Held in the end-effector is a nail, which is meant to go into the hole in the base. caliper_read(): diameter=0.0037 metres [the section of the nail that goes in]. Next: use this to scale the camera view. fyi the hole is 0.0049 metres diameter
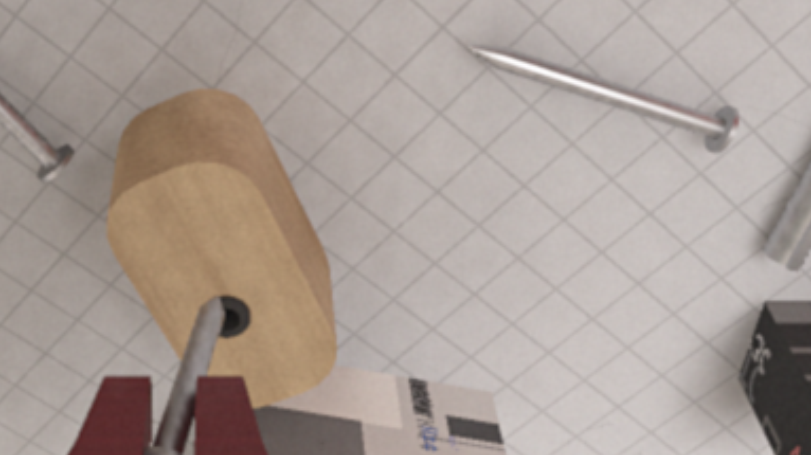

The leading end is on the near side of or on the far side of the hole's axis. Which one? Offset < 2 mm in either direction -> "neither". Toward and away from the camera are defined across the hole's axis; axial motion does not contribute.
near side

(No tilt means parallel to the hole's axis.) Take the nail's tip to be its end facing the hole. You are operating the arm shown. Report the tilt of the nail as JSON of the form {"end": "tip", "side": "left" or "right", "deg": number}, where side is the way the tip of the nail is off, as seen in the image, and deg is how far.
{"end": "tip", "side": "right", "deg": 7}

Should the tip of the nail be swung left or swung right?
It should be swung left.

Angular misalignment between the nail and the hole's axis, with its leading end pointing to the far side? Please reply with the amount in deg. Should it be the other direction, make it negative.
+10

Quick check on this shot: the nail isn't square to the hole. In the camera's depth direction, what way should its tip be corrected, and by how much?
Toward the camera, 10°

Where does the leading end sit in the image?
[216, 297]

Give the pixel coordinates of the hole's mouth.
[226, 319]

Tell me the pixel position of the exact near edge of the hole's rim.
[226, 308]

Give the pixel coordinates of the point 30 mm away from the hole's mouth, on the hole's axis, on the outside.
[224, 434]

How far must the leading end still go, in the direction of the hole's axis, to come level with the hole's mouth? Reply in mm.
28 mm

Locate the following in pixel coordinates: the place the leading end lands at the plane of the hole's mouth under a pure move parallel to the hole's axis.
[219, 194]

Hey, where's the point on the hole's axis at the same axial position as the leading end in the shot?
[224, 427]
